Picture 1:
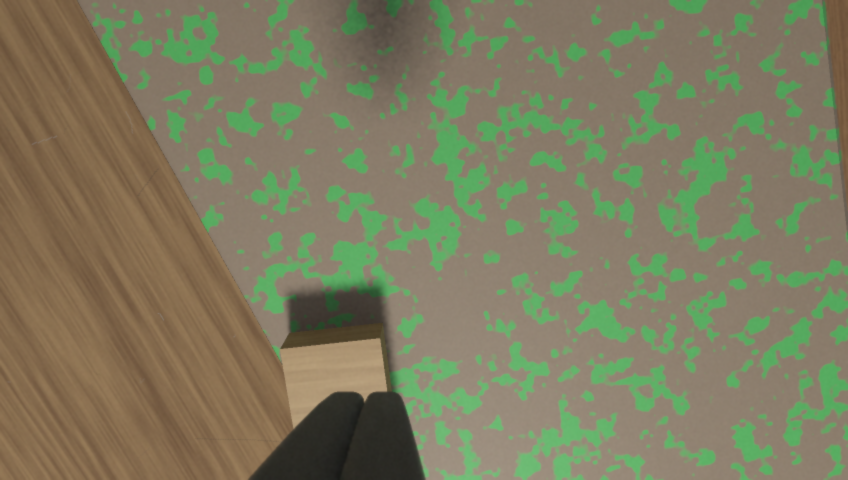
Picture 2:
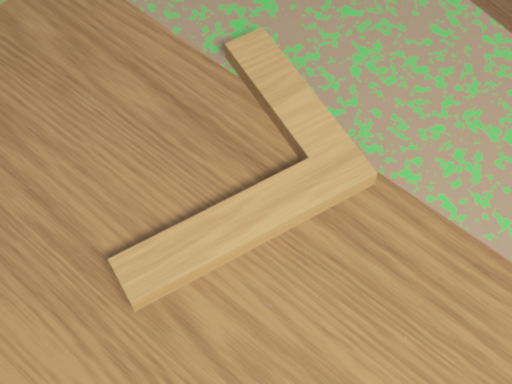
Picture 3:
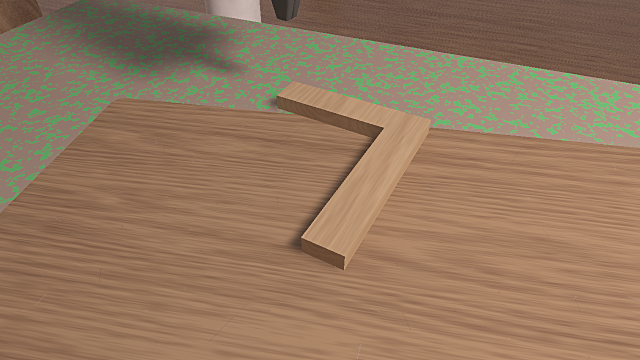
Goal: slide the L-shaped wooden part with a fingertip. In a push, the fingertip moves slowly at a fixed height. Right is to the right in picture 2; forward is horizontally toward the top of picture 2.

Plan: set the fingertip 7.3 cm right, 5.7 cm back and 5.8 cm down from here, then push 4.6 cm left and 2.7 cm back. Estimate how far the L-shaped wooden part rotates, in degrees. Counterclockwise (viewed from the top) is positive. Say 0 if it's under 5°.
0
